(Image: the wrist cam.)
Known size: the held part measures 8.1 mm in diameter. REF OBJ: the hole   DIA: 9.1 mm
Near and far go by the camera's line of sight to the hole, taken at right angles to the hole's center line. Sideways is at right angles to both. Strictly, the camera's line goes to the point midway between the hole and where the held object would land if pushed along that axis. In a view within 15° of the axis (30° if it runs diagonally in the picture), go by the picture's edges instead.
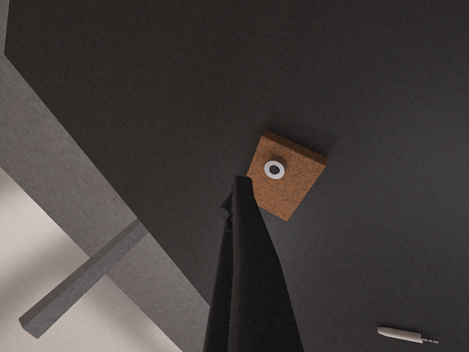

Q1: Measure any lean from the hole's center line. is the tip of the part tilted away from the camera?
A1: yes

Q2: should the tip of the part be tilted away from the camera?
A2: no

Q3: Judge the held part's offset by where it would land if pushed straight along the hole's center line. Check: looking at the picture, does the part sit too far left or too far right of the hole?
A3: Too far left
